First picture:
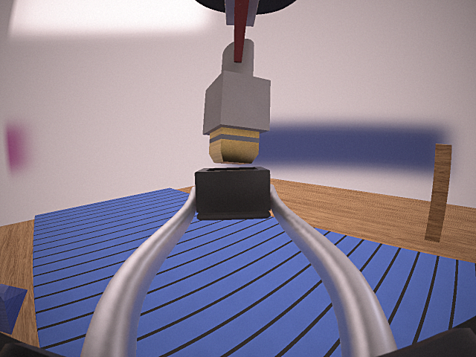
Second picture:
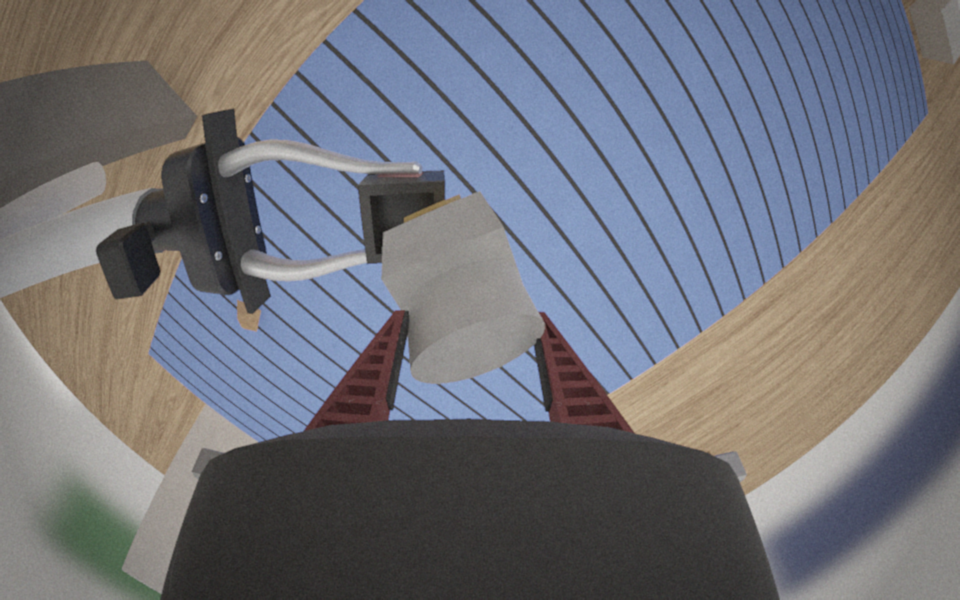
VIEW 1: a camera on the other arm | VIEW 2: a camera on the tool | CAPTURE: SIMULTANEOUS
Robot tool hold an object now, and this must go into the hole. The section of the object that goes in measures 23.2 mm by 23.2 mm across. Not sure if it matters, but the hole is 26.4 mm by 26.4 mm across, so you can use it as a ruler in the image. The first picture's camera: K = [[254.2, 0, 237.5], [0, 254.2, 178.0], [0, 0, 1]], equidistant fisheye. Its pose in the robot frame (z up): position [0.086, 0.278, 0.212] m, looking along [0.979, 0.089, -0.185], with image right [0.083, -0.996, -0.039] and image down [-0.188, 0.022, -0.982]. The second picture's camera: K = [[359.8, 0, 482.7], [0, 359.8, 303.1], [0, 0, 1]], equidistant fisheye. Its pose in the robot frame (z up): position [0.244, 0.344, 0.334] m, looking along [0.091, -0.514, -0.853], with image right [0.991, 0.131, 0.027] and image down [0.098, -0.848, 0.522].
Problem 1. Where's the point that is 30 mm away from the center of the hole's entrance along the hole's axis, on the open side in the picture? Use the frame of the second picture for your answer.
(396, 253)
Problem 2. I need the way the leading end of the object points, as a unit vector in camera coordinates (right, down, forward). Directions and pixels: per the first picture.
[-0.04, 1.00, 0.00]
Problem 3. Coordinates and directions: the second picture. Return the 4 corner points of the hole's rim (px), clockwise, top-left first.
(369, 195), (433, 192), (435, 251), (375, 254)
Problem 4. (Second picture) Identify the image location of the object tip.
(441, 224)
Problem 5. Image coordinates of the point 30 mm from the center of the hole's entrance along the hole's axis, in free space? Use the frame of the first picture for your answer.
(230, 113)
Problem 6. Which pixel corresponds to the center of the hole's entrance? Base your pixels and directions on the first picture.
(232, 168)
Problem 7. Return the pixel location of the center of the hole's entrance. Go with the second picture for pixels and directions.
(403, 224)
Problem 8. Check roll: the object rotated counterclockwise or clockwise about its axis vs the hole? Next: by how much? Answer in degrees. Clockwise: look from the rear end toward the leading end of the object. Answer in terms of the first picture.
Counterclockwise, 21 degrees
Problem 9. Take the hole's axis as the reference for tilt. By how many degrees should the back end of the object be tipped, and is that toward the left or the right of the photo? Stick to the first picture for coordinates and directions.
4°, toward the left.
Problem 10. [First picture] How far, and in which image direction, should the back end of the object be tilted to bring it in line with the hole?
4° to the left
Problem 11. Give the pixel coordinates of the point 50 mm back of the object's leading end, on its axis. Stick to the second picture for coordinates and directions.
(460, 292)
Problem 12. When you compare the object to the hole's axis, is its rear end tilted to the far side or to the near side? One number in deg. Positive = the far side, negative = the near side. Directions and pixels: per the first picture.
5
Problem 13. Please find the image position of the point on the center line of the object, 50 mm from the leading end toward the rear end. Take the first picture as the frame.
(235, 84)
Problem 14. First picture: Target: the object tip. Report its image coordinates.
(232, 163)
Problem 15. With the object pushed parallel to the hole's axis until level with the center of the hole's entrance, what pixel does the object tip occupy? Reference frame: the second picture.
(440, 222)
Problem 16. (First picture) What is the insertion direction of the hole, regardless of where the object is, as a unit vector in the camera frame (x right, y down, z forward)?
[0.03, 1.00, 0.09]
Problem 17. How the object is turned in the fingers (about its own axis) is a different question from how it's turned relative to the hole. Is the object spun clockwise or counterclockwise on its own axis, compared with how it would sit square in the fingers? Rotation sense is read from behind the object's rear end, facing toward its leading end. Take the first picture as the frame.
Counterclockwise
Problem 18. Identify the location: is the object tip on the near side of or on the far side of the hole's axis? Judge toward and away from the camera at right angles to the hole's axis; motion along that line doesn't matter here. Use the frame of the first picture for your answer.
Far side
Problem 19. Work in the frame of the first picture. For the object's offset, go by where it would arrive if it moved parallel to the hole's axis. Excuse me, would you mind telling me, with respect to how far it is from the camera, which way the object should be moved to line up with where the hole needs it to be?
Nearer the camera
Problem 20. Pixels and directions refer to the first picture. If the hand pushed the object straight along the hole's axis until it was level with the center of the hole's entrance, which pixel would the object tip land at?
(232, 167)
